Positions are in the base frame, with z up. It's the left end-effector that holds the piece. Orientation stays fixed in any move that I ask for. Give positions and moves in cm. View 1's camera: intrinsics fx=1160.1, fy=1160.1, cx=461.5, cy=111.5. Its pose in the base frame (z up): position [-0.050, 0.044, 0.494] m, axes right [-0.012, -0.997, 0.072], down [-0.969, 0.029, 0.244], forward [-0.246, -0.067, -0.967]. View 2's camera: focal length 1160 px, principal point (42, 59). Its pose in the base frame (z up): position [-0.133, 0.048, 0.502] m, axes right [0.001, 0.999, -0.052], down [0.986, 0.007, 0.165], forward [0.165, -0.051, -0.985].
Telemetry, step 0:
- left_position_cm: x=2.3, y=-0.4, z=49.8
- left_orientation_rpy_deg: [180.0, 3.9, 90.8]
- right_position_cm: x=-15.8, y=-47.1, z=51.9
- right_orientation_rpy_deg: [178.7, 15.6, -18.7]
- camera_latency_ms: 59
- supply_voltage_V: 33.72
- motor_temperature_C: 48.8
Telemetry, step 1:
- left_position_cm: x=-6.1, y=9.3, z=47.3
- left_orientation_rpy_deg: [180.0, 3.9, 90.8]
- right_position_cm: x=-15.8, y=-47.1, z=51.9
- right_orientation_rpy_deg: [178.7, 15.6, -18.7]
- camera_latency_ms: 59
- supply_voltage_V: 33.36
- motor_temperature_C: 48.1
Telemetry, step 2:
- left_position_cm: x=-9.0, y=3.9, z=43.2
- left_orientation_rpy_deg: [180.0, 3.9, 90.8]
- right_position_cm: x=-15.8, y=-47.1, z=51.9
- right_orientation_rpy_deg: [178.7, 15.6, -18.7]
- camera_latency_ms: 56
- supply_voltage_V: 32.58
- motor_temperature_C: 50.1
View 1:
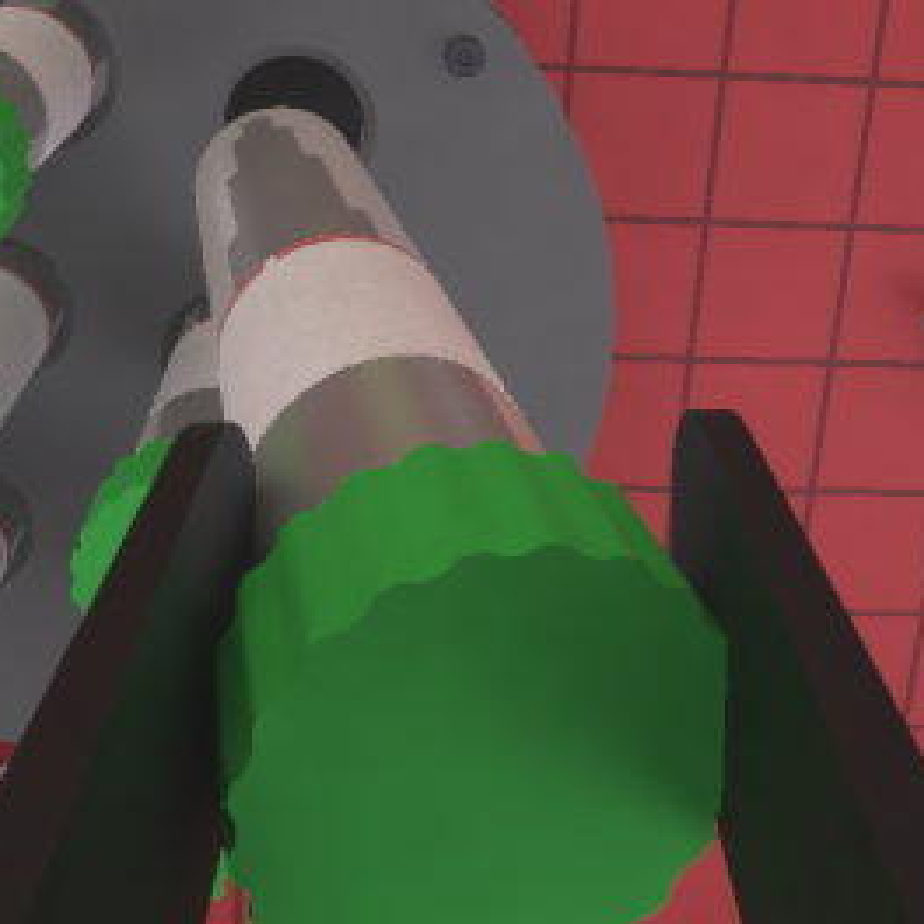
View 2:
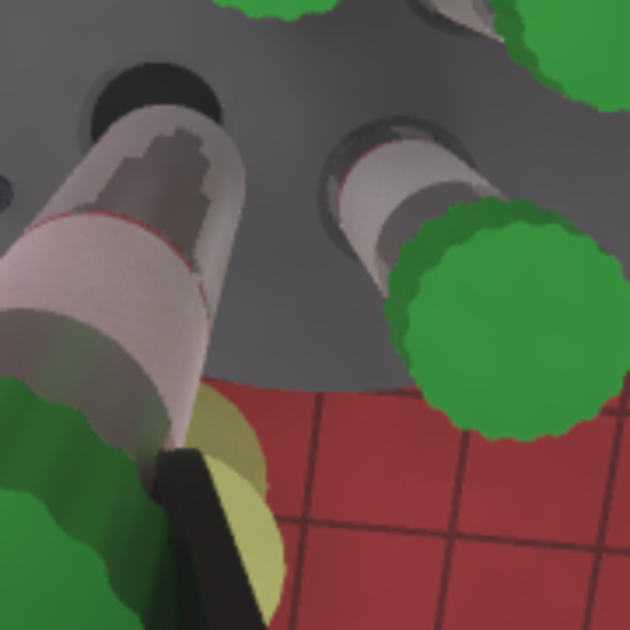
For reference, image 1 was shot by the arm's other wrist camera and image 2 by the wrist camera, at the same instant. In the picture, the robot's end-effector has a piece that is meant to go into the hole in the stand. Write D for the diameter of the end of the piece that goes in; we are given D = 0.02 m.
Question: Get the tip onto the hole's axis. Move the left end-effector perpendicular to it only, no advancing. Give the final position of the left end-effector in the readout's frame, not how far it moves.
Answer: x=-9.0, y=3.9, z=43.2
